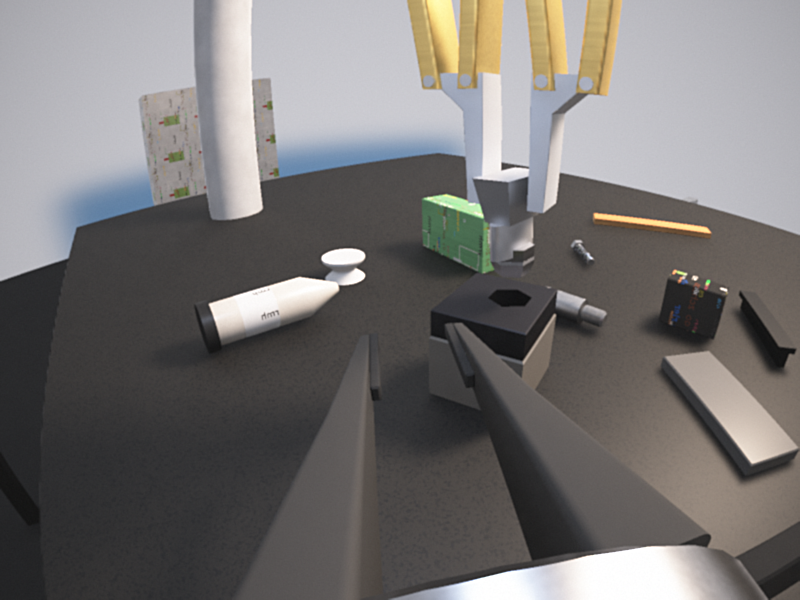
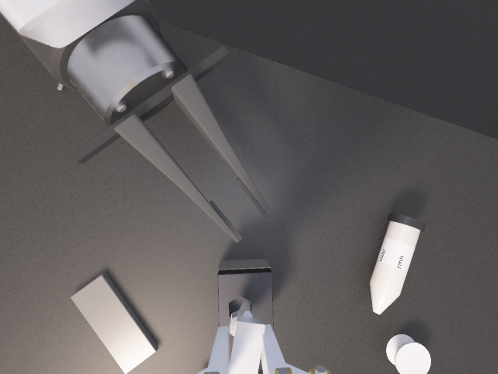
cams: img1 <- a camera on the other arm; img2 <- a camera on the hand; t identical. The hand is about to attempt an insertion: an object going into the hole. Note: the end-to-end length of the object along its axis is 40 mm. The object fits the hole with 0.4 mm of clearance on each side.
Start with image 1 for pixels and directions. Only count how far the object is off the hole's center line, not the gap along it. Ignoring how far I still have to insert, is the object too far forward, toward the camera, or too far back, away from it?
It's too far back.

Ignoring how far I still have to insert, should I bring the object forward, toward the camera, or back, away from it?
I should bring it forward.

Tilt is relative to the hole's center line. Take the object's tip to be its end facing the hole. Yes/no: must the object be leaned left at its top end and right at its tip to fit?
no

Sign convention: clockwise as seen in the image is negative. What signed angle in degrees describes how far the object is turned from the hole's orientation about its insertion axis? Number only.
-11
